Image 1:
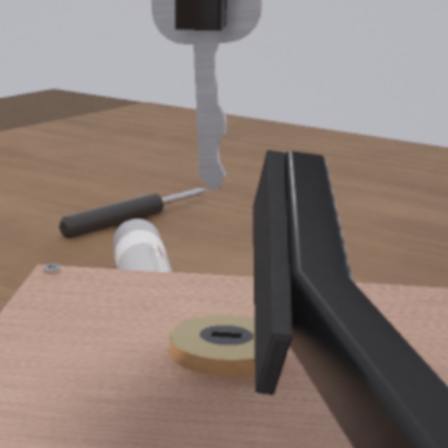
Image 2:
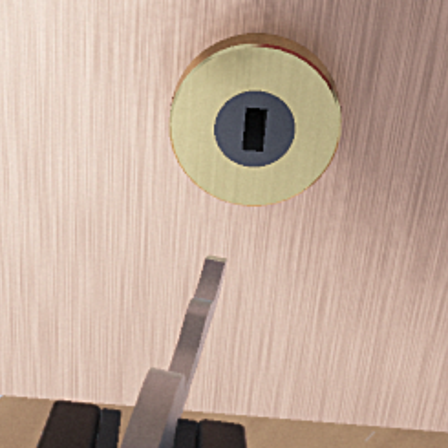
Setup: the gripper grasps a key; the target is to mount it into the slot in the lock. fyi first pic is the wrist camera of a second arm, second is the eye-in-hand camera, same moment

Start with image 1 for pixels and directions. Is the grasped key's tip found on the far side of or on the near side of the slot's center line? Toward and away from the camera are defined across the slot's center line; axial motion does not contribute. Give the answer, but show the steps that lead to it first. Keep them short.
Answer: Image 1: tip at (215, 188), slot at (226, 335)
Image 2: tip at (216, 262), slot at (254, 129)
Let g be the gap along the axis, d the offset away from image 1's camera, and s the offset to the right in image 1
s ≈ -3.4 mm
In image 1 it looks 32.3 mm out along the axis: 0.93 g + 0.37 d = 32.3
In image 2 it looks -4.3 mm across the axis (right is positive): -1.0 d - 0.02 s = -4.3
Solving: g = 33.0 mm, d = 4.4 mm
Final answer: Far side
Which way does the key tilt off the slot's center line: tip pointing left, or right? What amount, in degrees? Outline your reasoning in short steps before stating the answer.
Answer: Tip at (215, 188)
30 mm back along its center line: (208, 53)
If it were straight, that would be at (218, 54)
The difference has a component of 10.0 px left
At about 4.59 px/mm, that's 10.0 / 4.59 = 2.2 mm
Its back end leans asin(2.2 / 30) = 4° that way, so its tip points right
Final answer: Right, 4°
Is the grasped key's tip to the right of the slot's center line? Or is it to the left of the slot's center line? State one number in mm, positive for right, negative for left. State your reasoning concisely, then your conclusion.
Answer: Tip at (215, 188), slot at (226, 335)
Gap along the axis ≈ 33.1 mm
Pushed straight in, it lands at (211, 327)
Its miss has a component of 14.9 px left
Scale that way ≈ 4.37 px/mm
Offset = 14.9 / 4.37 = 3.4 mm
Final answer: -3.4
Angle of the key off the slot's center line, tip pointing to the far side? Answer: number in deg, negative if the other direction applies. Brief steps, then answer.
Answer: If it were straight, the key would be seen about 76° from end-on
It's seen about 84° from end-on
Its back end leans 84 - 76 = 8° to the far side, so its tip points to the near side
Final answer: -8
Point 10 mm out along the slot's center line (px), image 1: (227, 293)
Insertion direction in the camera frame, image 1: [0.00, 0.96, 0.26]
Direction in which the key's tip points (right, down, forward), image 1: [0.06, 0.99, 0.11]
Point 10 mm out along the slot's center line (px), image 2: (253, 159)
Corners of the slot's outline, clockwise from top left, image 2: (245, 107), (267, 108), (263, 151), (241, 150)
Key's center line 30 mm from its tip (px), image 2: (168, 408)
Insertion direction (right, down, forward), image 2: [0.08, -0.66, 0.75]
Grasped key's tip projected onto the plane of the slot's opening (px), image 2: (225, 150)
